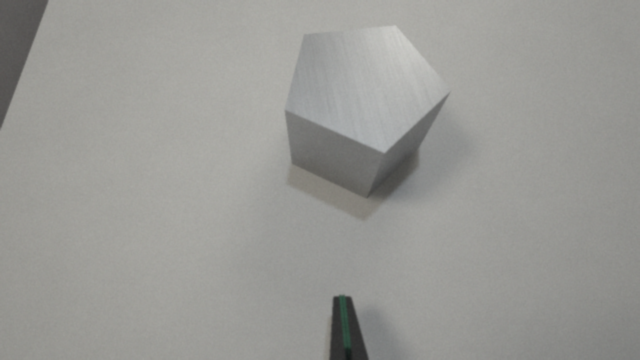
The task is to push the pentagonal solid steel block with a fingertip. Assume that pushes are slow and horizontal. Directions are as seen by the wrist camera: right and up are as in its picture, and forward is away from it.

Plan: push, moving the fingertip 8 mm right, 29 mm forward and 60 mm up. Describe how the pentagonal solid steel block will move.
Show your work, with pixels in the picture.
The push goes from [341, 302] to [353, 148].
In the picture, it goes mostly up.
The center of mass is at [357, 112]. Projected to the push's height, it's at [356, 117].
The push's line passes through the center of mass.
Pushing up, through the center of mass, slides it with almost no turn.
Answer: It slides along with almost no turn.
